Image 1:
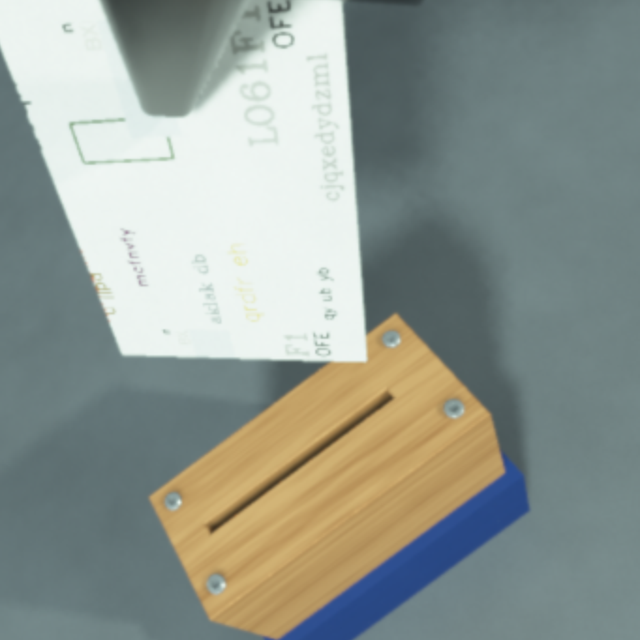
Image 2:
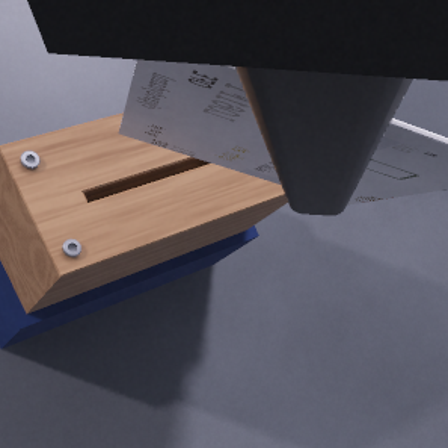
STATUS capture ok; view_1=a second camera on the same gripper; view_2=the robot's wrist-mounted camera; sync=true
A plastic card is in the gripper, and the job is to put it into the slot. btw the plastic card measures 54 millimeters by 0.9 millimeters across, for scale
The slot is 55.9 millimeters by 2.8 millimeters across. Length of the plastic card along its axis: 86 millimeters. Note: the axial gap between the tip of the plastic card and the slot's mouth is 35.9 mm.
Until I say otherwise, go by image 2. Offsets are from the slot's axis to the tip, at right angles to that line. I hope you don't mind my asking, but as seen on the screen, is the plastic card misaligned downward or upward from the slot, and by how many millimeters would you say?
Downward, 13.0 mm
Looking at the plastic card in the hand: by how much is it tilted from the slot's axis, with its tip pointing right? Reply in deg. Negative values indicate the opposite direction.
11.5
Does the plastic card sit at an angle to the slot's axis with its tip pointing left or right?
Right
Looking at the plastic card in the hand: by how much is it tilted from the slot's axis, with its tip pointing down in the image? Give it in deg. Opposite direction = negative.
-16.0
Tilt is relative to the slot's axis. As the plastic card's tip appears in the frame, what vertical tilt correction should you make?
Tip tilted down
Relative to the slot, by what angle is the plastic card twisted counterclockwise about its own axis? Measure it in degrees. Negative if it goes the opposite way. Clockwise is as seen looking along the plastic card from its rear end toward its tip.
-36.6
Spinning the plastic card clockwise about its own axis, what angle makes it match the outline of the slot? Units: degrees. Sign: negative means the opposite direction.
-36.6
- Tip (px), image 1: (239, 356)
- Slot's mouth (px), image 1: (298, 460)
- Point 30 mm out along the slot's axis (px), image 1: (258, 422)
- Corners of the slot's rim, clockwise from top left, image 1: (204, 523), (386, 388), (393, 397), (209, 533)
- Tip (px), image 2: (237, 169)
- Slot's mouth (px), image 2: (182, 166)
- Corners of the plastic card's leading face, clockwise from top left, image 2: (125, 131), (341, 200), (340, 203), (124, 136)
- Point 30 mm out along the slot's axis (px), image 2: (223, 124)
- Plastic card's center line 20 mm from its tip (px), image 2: (254, 160)
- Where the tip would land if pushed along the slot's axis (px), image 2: (185, 214)
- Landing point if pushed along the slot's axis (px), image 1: (287, 411)
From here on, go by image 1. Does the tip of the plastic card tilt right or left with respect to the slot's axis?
Left
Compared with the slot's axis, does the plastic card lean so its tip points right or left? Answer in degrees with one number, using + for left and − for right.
11.0
